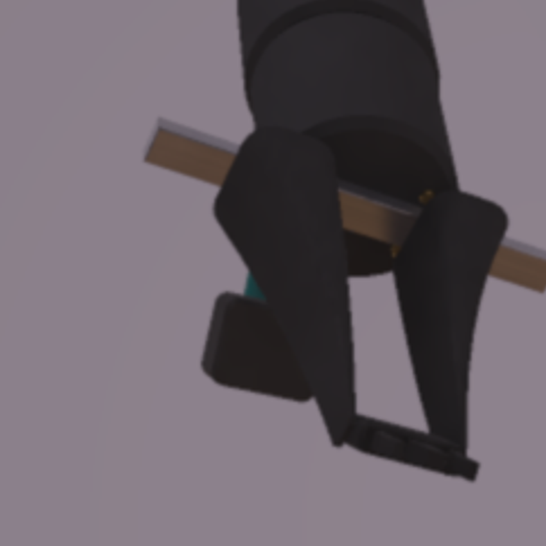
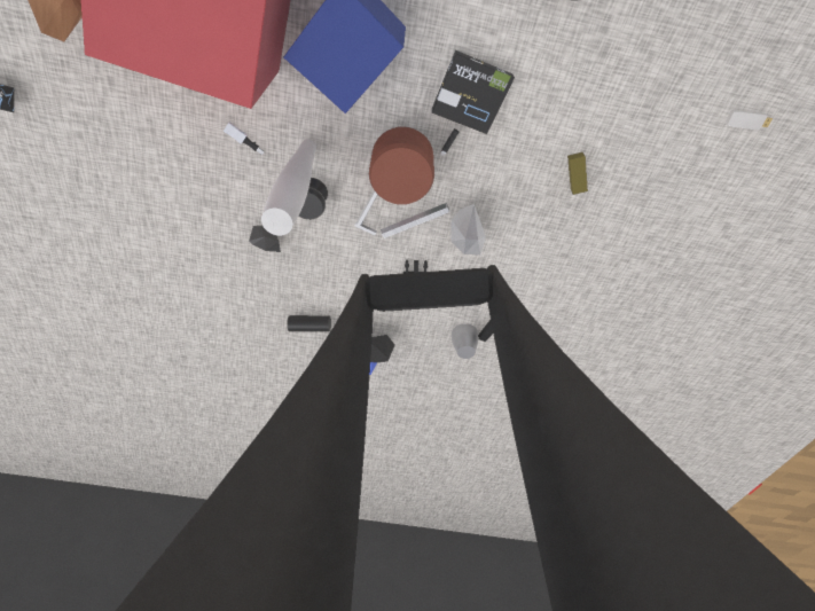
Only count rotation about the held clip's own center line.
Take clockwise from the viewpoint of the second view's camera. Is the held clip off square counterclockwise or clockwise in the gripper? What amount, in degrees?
0.0 degrees
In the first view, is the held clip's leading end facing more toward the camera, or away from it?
Toward
